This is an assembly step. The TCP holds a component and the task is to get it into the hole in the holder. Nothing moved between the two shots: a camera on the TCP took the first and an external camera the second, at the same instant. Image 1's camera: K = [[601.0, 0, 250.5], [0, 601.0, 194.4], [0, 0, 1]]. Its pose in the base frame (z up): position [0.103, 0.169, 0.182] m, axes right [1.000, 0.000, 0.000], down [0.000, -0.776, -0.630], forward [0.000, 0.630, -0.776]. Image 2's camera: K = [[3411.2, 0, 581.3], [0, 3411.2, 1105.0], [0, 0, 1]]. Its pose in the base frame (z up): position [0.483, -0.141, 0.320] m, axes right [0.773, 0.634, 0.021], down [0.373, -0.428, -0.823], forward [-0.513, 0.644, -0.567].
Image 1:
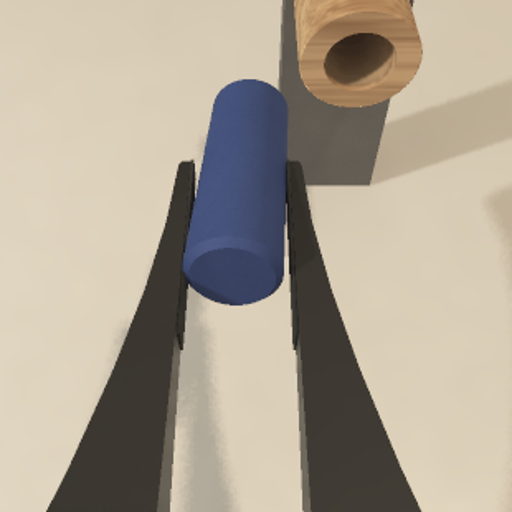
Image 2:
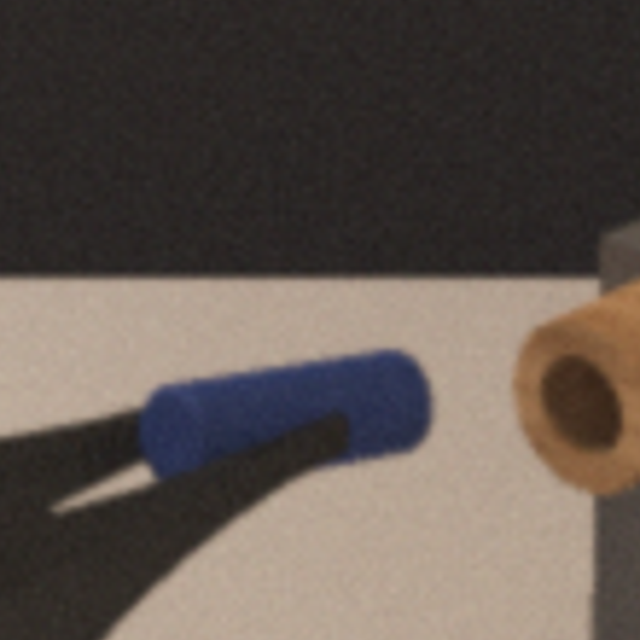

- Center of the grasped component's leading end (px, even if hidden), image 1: (250, 108)

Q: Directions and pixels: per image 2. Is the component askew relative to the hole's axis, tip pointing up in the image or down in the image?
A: Down
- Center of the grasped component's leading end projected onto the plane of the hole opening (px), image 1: (250, 69)
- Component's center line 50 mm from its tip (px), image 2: (189, 437)

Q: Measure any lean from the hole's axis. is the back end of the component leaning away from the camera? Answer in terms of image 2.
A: no

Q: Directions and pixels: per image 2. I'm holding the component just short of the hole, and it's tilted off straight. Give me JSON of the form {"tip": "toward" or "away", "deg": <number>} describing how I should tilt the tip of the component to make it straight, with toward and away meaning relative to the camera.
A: {"tip": "toward", "deg": 2}
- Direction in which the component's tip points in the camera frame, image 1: [0.06, -0.66, 0.75]
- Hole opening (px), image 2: (580, 407)
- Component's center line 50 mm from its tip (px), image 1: (234, 259)
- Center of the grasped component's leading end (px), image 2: (401, 400)
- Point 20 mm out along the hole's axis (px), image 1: (369, 116)
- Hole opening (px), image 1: (360, 63)
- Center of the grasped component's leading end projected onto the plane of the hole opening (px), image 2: (458, 375)
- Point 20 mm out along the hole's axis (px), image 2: (506, 442)

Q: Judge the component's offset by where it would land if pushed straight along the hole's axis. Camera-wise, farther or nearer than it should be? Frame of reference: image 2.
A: Farther

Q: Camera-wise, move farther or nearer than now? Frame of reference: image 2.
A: Nearer

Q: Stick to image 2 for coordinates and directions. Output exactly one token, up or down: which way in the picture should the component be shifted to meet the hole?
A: down

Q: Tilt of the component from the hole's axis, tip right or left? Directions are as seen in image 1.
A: Right

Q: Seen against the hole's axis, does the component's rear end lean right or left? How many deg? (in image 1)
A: Left, 2°
